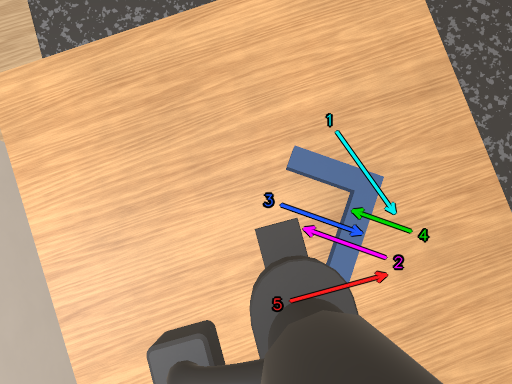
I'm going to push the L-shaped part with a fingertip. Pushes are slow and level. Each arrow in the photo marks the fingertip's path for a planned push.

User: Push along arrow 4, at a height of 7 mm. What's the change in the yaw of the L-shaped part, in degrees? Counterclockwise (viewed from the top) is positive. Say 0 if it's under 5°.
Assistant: 0
